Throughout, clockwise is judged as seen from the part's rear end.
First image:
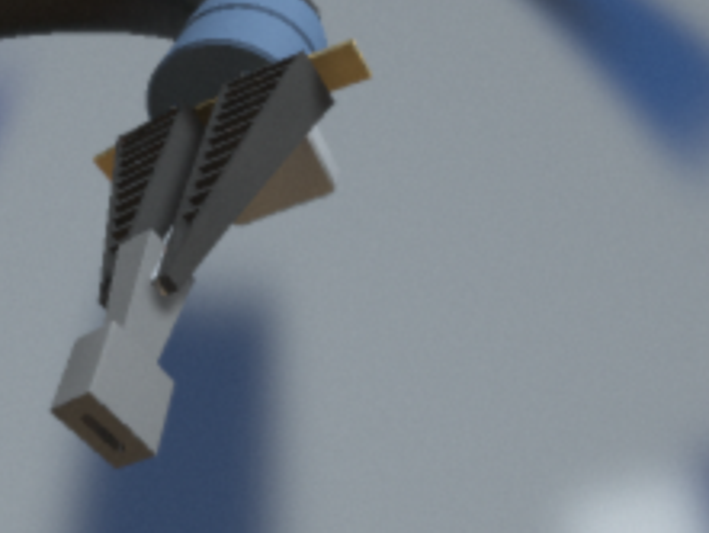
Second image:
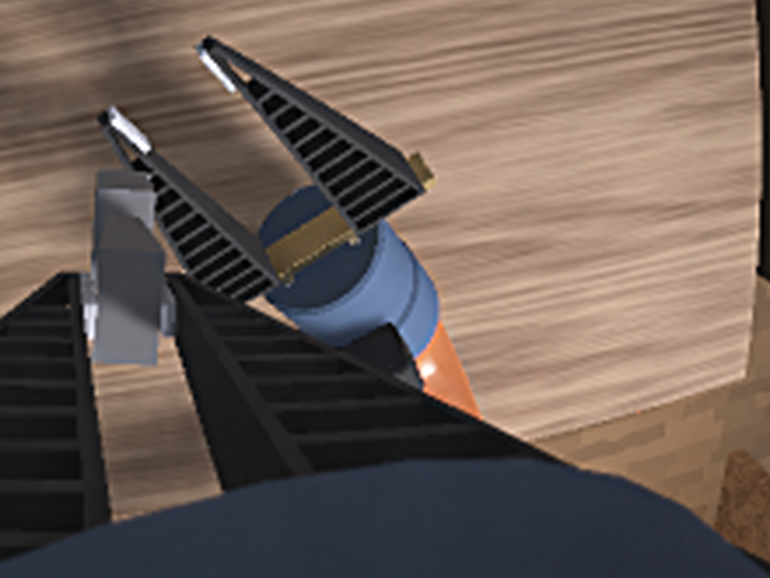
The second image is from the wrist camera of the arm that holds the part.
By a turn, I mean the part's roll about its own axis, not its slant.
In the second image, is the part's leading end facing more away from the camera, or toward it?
away
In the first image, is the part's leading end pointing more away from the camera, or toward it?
toward
